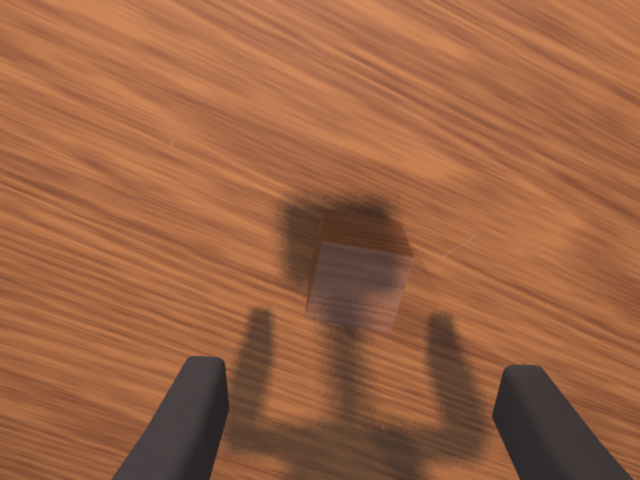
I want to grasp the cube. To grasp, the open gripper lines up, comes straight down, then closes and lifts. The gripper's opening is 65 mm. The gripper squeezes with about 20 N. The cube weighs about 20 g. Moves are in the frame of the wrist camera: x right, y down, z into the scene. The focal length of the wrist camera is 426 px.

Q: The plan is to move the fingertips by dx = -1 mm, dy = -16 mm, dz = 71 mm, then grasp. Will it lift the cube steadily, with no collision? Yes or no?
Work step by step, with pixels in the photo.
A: Open fingertips: (263, 287) and (423, 291)
Their height above the table: 13 mm
Way in: clear.
The fingers overlap it by 19 mm from their tips.
Width at the pads: 33 mm
Once gripped, the pads press on it about 5° from head-on.
Weight: about 20 g
Center of mass: (355, 267), 12 mm horizontally from the middle of where it's gripped
The pads can hold that.
Answer: Yes
